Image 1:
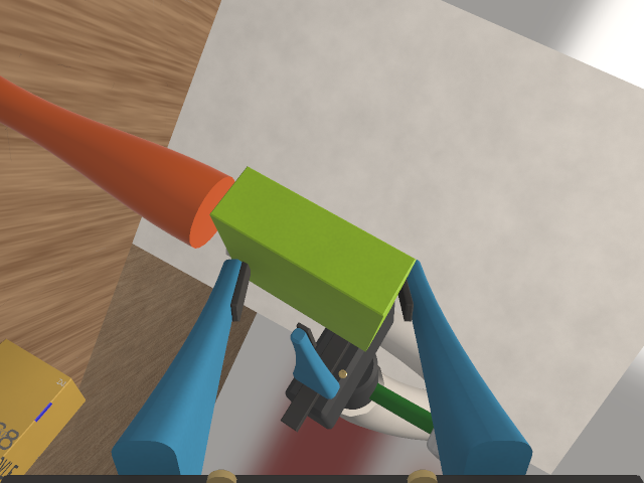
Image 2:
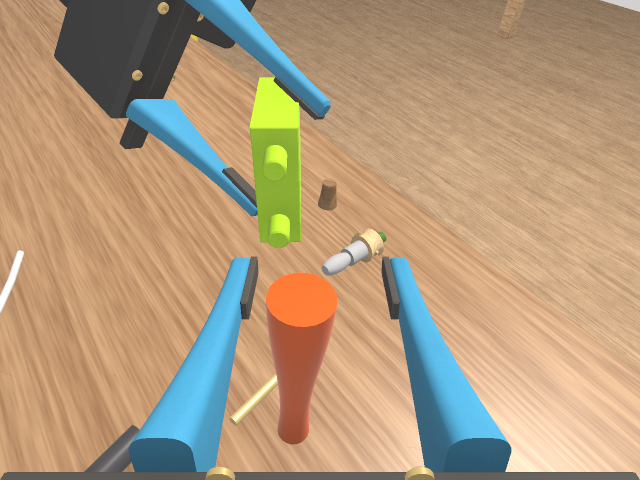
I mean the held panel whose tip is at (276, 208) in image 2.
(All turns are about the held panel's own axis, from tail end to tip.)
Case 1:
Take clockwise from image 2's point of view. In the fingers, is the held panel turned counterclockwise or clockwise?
counterclockwise

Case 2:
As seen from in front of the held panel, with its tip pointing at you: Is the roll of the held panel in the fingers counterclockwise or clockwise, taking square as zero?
counterclockwise

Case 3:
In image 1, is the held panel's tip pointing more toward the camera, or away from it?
away

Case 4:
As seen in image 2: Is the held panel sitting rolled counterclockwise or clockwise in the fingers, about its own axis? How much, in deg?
32 degrees counterclockwise

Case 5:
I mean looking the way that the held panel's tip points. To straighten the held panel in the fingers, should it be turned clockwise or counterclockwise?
counterclockwise
